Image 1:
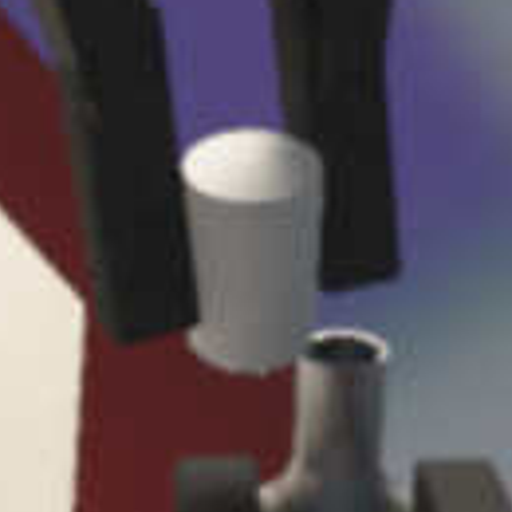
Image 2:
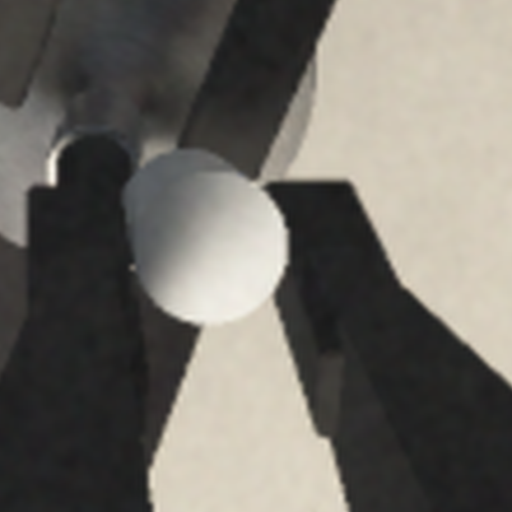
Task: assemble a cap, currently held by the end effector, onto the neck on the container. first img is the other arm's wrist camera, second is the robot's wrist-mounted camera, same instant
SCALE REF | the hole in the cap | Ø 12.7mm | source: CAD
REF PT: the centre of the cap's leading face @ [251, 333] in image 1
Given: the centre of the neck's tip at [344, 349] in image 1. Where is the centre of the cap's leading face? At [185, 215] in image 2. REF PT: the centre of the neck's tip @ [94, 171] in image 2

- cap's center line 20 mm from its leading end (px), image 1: [252, 195]
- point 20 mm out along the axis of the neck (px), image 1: [352, 195]
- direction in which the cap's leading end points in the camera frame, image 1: [0.00, 0.75, 0.66]
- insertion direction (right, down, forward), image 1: [-0.01, 0.89, 0.45]
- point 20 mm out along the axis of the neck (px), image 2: [82, 234]
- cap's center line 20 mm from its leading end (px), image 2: [206, 242]
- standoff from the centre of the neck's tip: 1.9 mm
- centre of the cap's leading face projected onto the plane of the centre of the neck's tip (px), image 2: [185, 209]
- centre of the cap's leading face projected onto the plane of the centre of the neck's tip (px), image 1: [251, 347]

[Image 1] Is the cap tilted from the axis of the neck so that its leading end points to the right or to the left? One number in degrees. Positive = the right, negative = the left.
0.0

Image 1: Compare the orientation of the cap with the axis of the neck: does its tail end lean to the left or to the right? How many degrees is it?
0.0 deg

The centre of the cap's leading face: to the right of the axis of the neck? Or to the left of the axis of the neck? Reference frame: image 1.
left

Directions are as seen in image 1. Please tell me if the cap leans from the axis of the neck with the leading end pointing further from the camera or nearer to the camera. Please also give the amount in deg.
further, 14.0 deg

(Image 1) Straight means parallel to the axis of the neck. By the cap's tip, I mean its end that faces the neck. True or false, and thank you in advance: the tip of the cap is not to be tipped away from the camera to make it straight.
True
